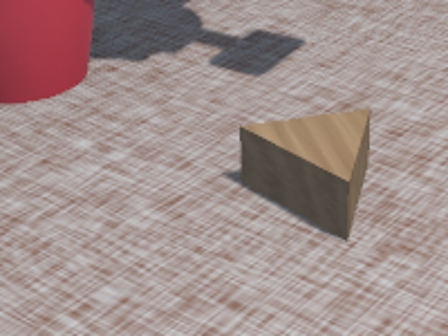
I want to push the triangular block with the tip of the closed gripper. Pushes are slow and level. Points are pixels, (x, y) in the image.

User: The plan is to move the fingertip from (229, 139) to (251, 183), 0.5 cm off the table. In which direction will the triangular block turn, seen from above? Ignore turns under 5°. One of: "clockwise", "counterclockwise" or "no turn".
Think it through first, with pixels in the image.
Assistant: In the image, it goes mostly down.
The center of mass is at (318, 165). Projected to the push's height, it's at (318, 182).
The push's line passes left of the center of mass.
Pushing down, left of the center of mass, turns it counterclockwise.
Answer: counterclockwise
